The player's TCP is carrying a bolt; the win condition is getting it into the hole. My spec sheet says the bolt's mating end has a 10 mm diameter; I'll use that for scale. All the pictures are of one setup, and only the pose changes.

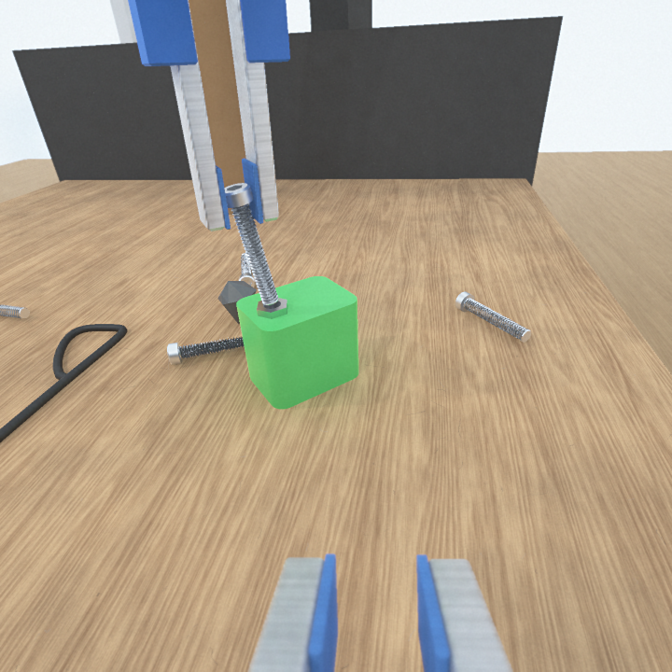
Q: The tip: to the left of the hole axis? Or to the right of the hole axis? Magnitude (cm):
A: Left, 0.1 cm
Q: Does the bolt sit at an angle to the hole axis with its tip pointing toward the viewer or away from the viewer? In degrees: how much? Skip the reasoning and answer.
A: Away, 2 degrees
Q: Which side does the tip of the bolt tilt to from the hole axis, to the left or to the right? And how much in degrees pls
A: Right, 9 degrees
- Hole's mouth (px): (272, 304)
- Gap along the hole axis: 0.3 cm

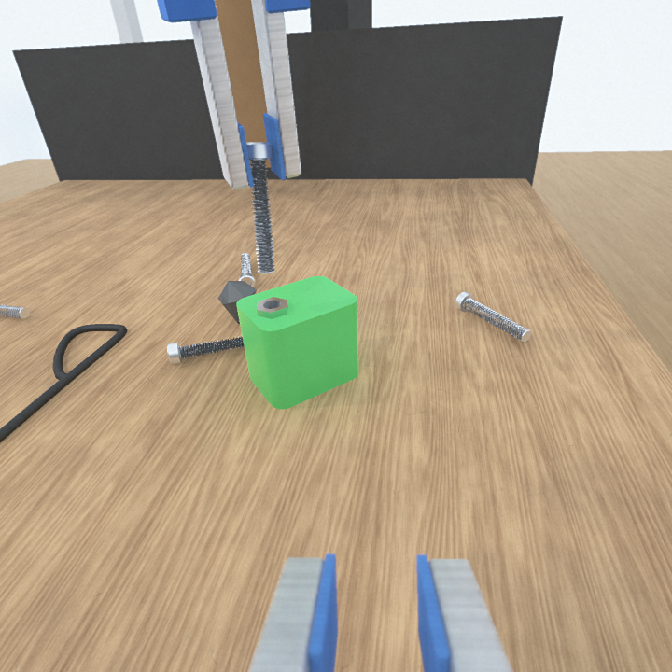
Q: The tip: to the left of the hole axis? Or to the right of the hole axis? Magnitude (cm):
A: Left, 0.1 cm
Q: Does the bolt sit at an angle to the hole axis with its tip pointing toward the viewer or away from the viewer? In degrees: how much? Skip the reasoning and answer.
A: Toward, 11 degrees
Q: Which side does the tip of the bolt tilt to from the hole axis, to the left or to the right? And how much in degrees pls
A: Left, 3 degrees
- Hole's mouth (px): (272, 304)
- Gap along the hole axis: 2.1 cm

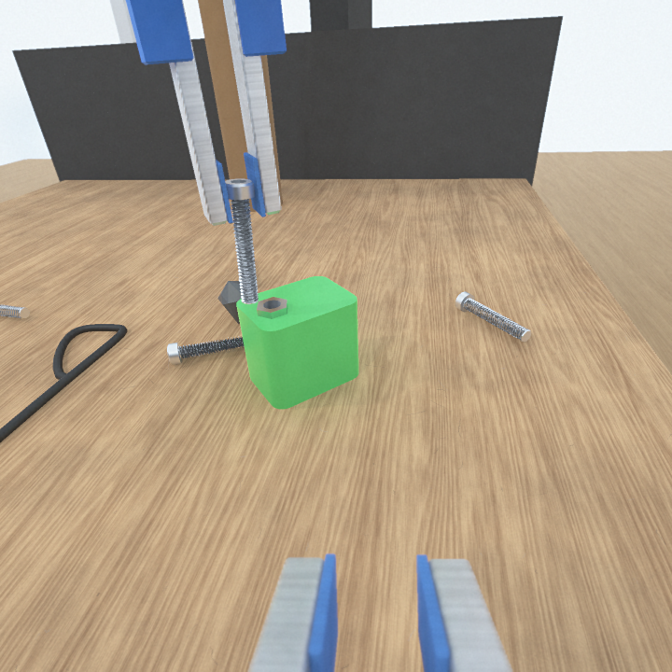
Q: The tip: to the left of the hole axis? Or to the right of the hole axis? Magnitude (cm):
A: Left, 1.2 cm
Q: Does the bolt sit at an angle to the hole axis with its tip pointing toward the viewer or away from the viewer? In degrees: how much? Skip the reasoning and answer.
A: Toward, 1 degree
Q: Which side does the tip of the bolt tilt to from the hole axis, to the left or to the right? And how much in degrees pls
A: Left, 3 degrees
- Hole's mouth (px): (272, 304)
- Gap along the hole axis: 0.5 cm

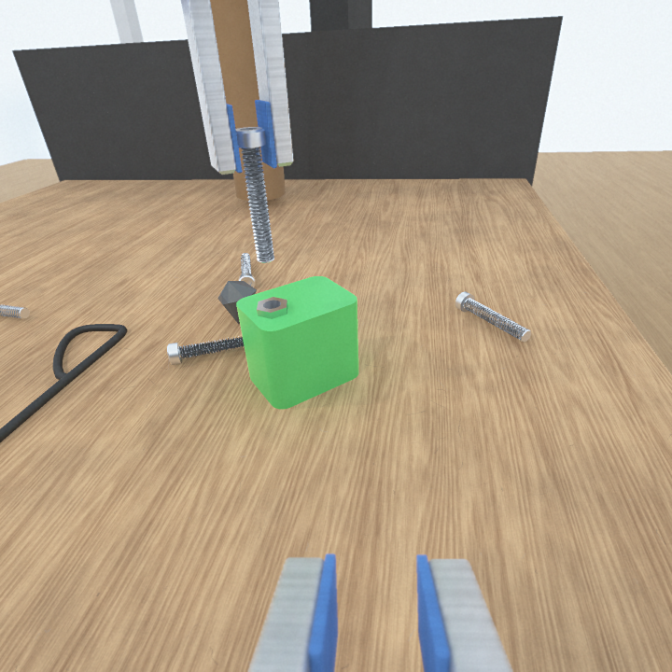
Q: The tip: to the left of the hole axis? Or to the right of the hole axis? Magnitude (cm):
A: 0.0 cm
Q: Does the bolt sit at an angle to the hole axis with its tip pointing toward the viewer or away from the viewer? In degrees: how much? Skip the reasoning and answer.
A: 0 degrees
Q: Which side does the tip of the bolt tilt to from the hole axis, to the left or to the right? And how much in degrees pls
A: 0 degrees
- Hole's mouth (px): (272, 304)
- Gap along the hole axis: 2.8 cm

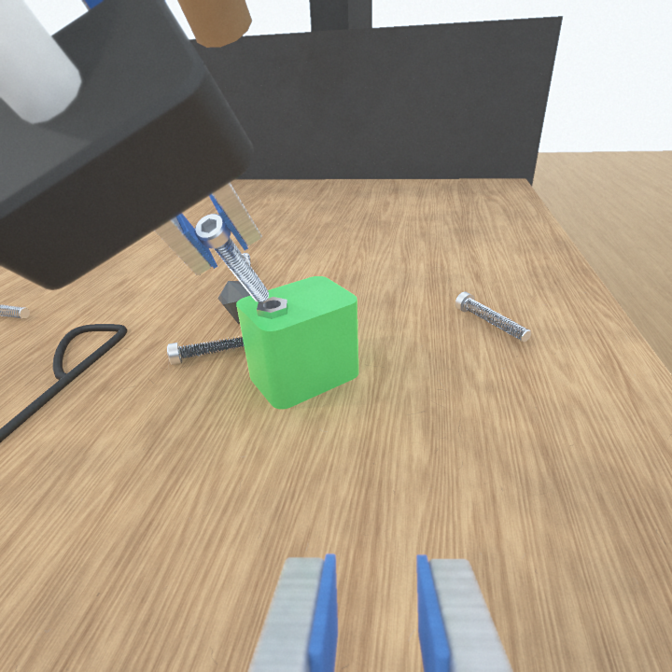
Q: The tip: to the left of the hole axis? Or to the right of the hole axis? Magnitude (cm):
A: Left, 0.5 cm
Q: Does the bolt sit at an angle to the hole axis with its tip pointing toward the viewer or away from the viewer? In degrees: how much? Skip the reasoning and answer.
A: Away, 30 degrees
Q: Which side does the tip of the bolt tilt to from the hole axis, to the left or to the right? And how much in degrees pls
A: Right, 16 degrees
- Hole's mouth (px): (272, 304)
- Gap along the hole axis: 0.3 cm

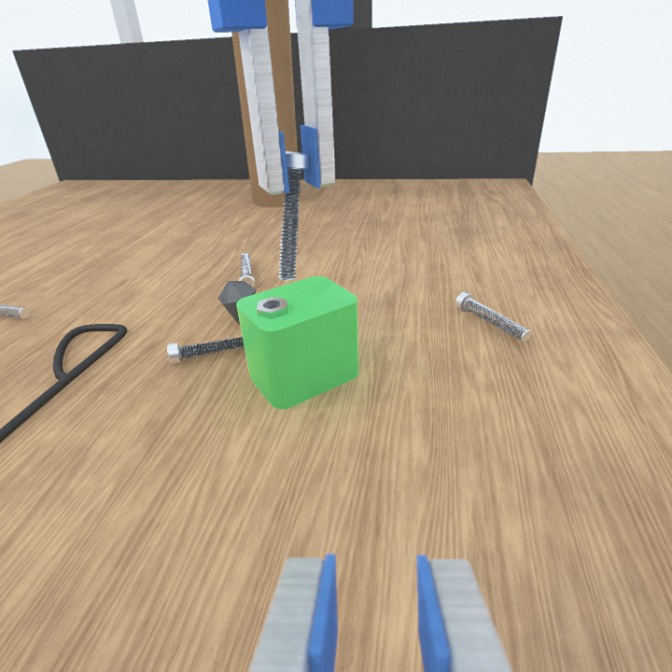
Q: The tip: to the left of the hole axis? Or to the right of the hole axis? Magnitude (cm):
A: Right, 1.0 cm
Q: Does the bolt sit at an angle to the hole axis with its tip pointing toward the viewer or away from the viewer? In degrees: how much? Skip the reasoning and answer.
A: Toward, 11 degrees
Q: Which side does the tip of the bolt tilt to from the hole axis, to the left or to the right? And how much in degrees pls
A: Left, 10 degrees
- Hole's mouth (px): (272, 304)
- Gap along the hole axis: 1.6 cm

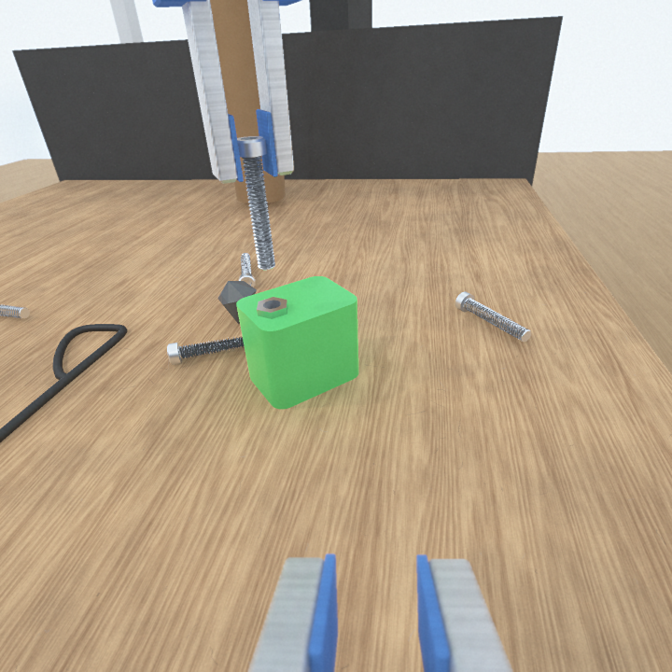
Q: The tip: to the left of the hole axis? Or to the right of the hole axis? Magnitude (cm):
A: 0.0 cm
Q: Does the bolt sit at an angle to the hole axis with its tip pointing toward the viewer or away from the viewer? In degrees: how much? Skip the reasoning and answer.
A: 0 degrees
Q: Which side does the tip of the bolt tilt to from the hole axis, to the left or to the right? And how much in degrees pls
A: 0 degrees
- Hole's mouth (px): (272, 304)
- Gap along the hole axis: 2.4 cm

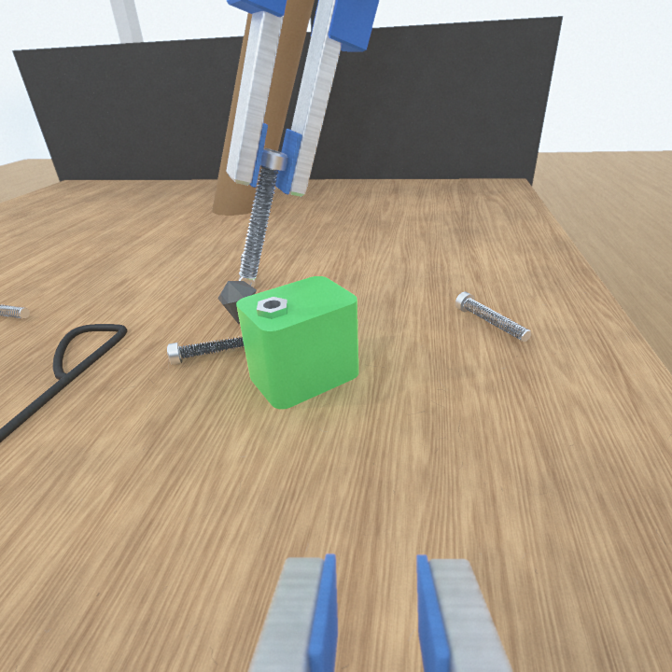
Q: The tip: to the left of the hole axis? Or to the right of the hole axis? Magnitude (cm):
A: Left, 1.1 cm
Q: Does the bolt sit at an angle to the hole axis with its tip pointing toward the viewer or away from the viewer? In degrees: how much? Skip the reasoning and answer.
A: Toward, 3 degrees
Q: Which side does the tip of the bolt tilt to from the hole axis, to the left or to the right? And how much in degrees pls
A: Left, 19 degrees
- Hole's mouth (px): (272, 304)
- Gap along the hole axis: 2.1 cm
